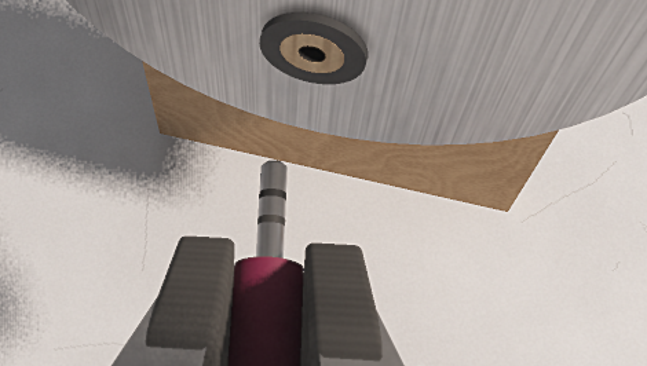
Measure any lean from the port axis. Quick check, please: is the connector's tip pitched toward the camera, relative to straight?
Yes

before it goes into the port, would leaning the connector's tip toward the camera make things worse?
yes

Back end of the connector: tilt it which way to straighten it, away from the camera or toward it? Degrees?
Toward the camera, 1.7°

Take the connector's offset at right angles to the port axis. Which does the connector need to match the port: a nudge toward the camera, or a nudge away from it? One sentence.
It needs a nudge away from the camera.

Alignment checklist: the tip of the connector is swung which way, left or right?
left

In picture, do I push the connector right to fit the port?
Yes
